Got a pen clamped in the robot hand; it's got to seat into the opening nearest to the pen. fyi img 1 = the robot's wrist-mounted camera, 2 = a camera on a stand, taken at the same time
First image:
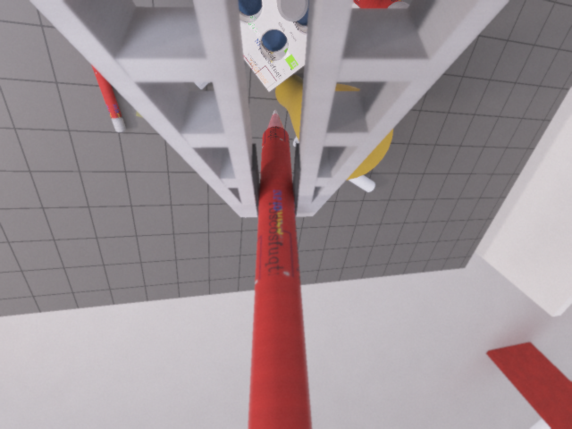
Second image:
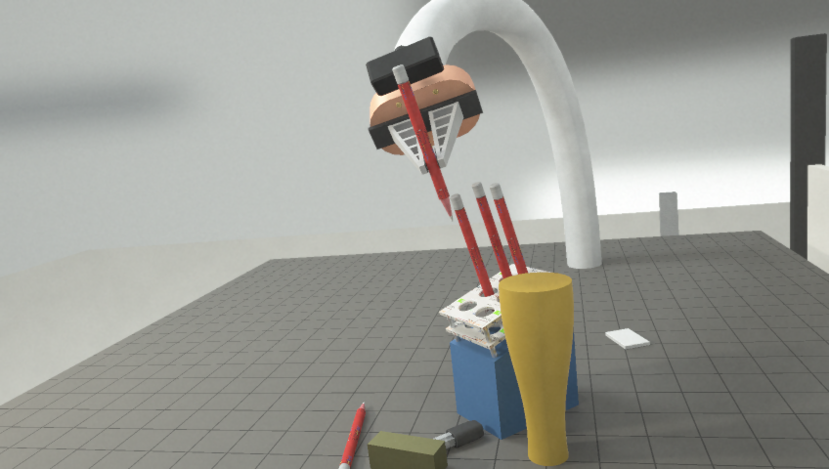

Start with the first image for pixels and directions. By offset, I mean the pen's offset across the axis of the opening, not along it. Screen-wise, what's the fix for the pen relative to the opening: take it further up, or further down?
Take it further up on the screen.
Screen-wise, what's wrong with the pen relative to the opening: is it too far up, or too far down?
It's too far down on the screen.
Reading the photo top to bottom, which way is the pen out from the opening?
Toward the bottom
